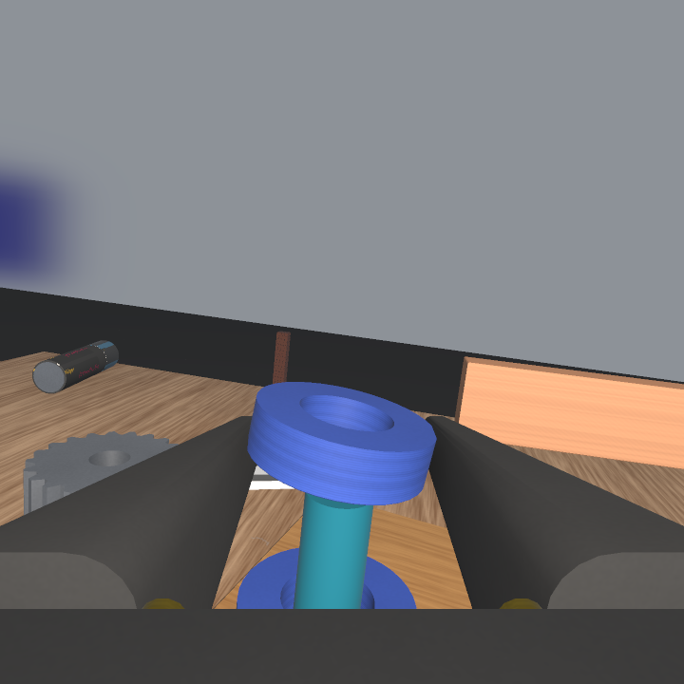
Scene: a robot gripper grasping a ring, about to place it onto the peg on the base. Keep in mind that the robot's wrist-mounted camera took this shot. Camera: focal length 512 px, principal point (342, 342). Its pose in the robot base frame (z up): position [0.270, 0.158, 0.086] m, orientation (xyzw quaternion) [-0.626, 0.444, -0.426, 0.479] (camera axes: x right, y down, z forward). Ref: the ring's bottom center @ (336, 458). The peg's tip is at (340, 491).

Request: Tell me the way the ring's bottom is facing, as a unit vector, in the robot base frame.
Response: [-0.03, 0.11, -0.99]

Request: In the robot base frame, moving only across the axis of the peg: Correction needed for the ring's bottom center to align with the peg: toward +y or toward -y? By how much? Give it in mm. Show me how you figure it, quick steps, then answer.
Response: Move to the right ≈ 1.8 mm, along [0.20, -0.98, 0.00]
Move away from the viewer ≈ -5.3 mm, along [0.98, 0.20, 0.00]
y: 1.8 × -0.98 + -5.3 × 0.2 = -2.8 mm
So: -y, 2.8 mm

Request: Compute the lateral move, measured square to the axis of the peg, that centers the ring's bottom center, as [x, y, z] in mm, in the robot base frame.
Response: [-4.8, -2.9, 0.0]

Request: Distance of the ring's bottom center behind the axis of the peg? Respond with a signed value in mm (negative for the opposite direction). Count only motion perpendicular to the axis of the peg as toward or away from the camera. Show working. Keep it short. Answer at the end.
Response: Bottom at (336, 458), peg at (340, 491)
Gap along the axis ≈ 5.7 mm
Pushed straight on, it lands at (333, 480)
Its miss has a component of 10.0 px away from the viewer
Scale that way ≈ 1.9 px/mm
Offset = 10.0 / 1.9 = 5.3 mm
So: 5.3

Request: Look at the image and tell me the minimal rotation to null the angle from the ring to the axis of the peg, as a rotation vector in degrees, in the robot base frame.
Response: [-6, -2, 0]

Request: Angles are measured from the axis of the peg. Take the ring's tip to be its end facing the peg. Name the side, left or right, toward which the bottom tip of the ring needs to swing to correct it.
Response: right

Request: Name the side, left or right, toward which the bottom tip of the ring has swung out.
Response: left

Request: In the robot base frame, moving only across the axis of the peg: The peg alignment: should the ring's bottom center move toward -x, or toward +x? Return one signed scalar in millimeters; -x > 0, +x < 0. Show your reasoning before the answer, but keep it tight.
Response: Move to the right ≈ 1.8 mm, along [0.20, -0.98, 0.00]
Move away from the viewer ≈ -5.3 mm, along [0.98, 0.20, 0.00]
x: 1.8 × 0.2 + -5.3 × 0.98 = -4.8 mm
So: 4.8

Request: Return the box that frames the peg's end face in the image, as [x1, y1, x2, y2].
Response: [305, 475, 374, 508]

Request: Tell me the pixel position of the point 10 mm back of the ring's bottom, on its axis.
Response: (345, 419)

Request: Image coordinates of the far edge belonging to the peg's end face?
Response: (341, 476)

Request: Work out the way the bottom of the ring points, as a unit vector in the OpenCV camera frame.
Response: [-0.22, 0.96, 0.17]
